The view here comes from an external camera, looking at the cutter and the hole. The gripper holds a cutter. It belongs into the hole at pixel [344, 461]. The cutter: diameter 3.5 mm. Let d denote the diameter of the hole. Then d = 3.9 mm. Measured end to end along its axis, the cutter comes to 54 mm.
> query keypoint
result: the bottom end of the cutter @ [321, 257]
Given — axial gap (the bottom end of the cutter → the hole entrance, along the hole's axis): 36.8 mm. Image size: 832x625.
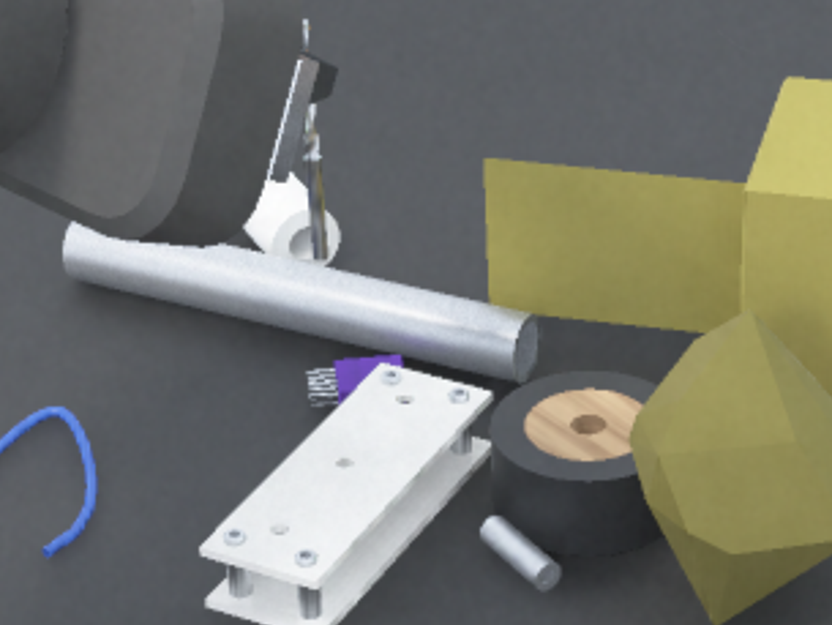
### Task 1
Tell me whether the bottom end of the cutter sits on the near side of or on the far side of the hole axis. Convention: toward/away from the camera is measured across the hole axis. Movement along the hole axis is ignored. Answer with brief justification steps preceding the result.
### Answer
Leading end at [321, 257], hole at [344, 461]
Gap along the axis ≈ 36.8 mm
Pushed straight in, it lands at [332, 401]
Its miss has a component of 60.5 px to the far side
Scale that way ≈ 2.51 px/mm
Offset = 60.5 / 2.51 = 24.1 mm
Final answer: Far side

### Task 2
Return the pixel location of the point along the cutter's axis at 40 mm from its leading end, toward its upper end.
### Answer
[305, 87]

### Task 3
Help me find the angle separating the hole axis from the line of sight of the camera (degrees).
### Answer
56 deg

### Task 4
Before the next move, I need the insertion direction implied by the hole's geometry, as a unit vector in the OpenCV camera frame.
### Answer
[0.02, 0.74, 0.67]

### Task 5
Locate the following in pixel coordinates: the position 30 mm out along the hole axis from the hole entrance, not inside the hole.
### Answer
[334, 343]

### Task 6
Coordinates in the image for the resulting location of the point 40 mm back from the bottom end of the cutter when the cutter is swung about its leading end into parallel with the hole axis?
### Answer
[307, 88]
